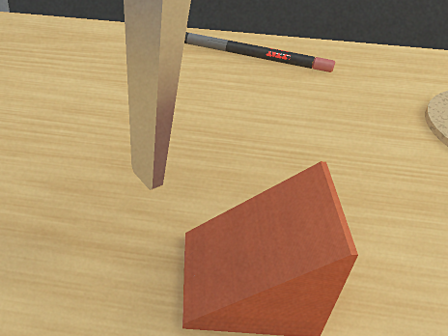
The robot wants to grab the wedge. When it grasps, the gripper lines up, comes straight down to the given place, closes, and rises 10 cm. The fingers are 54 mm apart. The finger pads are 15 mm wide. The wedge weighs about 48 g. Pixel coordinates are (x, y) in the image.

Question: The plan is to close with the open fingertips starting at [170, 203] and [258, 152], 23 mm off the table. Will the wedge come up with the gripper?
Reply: No.
